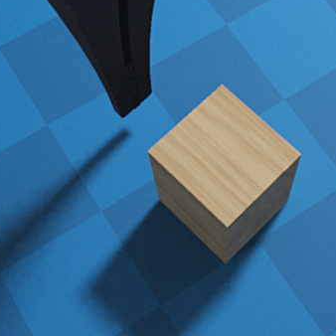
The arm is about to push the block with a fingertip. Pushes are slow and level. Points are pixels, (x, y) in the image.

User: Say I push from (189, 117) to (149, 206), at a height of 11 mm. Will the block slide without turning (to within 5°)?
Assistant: No
